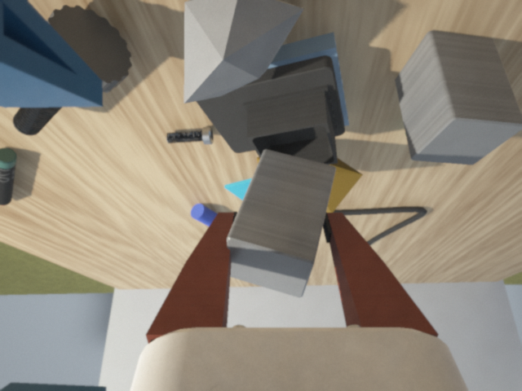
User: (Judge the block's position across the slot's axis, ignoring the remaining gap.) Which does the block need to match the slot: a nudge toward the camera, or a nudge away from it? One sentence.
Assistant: It needs a nudge away from the camera.
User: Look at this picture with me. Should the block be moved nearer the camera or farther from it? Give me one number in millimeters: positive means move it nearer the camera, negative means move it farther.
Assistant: -5.9 mm
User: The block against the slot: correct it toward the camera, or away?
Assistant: away
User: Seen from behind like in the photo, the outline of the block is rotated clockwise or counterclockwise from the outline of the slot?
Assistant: clockwise
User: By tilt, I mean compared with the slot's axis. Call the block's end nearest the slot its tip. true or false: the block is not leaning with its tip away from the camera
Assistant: false
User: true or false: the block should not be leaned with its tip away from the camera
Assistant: true
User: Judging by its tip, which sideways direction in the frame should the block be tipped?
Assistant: Left
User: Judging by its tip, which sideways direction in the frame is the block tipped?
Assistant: Right
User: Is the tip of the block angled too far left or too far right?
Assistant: Too far right
